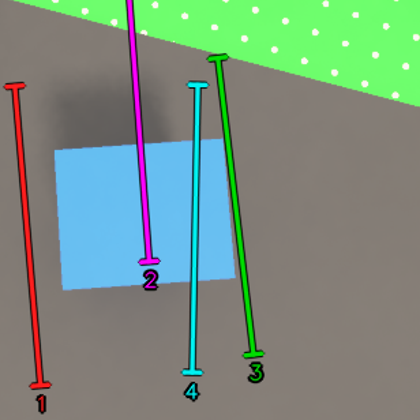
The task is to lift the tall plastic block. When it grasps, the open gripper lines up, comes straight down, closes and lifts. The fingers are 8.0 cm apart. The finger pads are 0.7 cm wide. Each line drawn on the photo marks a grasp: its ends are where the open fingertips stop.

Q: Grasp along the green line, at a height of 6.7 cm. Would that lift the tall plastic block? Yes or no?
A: No
